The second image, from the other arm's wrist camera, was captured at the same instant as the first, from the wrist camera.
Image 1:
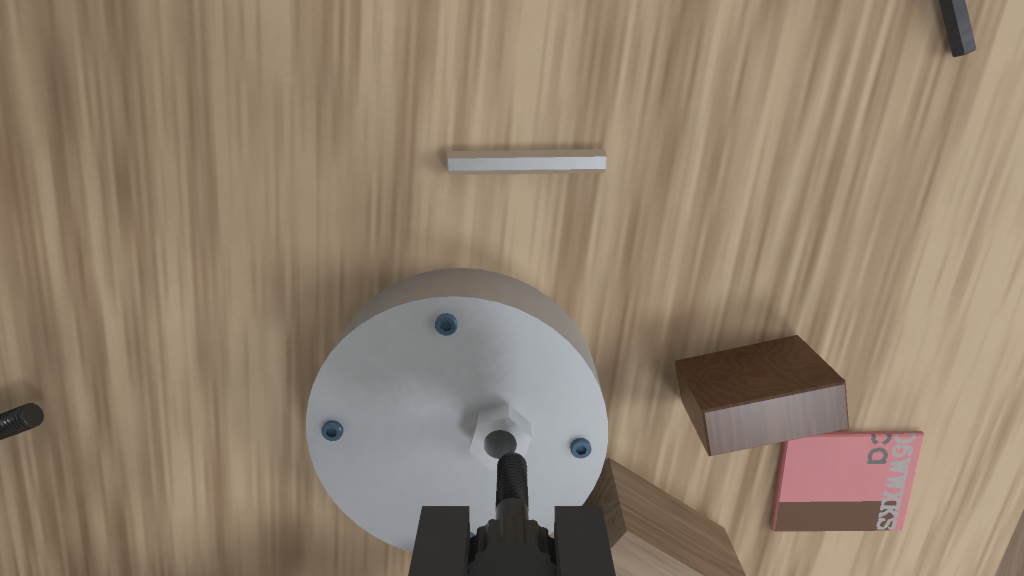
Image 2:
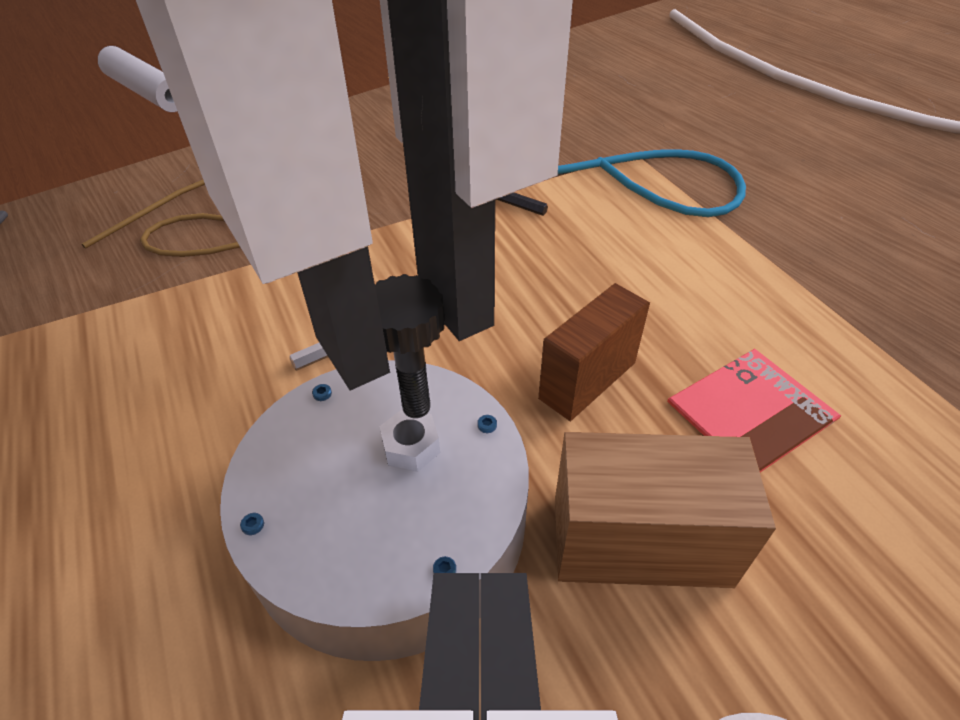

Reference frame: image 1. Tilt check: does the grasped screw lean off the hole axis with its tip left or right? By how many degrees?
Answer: 0.0 degrees
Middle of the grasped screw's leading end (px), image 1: (512, 464)
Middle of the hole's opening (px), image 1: (500, 444)
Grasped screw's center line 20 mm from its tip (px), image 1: (512, 514)
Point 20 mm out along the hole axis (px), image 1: (498, 489)
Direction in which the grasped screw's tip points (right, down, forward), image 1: [0.00, -0.33, 0.94]
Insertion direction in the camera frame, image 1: [0.00, -0.33, 0.94]
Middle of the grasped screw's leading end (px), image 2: (416, 407)
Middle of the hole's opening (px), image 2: (408, 432)
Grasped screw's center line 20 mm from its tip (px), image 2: (409, 359)
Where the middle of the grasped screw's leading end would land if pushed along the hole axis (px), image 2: (419, 427)
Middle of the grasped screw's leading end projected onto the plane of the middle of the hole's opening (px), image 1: (512, 445)

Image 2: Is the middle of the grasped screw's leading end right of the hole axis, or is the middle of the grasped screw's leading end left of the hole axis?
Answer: Right
